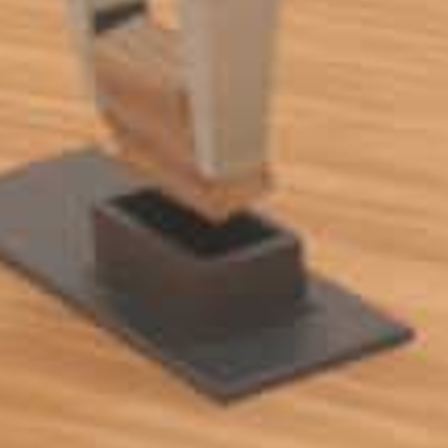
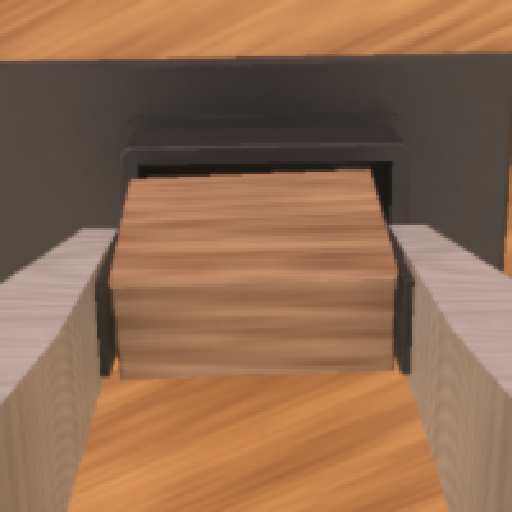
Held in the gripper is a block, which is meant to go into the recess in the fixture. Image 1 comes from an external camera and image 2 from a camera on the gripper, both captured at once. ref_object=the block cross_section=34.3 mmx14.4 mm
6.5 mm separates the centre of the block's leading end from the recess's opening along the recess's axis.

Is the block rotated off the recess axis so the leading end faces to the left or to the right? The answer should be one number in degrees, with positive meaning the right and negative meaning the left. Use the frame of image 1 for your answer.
10
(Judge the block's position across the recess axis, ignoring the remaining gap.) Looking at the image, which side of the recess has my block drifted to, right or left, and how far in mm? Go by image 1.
Right, 1.3 mm
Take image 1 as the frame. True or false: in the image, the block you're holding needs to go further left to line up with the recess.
True
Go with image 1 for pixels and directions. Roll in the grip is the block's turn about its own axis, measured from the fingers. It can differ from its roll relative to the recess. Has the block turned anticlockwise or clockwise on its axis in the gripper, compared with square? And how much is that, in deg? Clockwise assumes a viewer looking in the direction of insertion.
1 degree anticlockwise
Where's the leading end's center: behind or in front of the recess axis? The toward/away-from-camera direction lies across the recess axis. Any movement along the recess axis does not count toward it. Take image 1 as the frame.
behind
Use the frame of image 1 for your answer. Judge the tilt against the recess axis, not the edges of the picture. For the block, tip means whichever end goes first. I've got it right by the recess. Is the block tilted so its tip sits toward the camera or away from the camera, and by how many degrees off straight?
Tip away from the camera, 6°
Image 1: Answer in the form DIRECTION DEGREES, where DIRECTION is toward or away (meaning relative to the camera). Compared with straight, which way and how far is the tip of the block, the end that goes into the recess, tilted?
away 6
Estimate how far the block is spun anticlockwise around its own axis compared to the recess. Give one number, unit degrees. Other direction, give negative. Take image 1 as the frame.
1
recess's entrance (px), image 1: [194, 217]
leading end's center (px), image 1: [198, 180]
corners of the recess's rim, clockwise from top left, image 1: [104, 200], [184, 176], [287, 235], [206, 261]
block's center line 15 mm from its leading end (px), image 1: [179, 114]
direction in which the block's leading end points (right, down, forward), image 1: [0.21, 0.77, 0.60]
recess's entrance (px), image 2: [265, 222]
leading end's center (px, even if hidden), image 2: [251, 217]
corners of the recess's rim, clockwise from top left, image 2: [138, 165], [392, 161], [388, 277], [144, 280]
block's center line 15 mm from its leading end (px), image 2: [253, 270]
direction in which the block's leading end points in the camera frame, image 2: [0.00, -0.51, 0.86]
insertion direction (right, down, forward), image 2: [0.02, -0.32, 0.95]
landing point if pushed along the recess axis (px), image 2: [251, 205]
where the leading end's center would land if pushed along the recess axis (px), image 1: [200, 210]
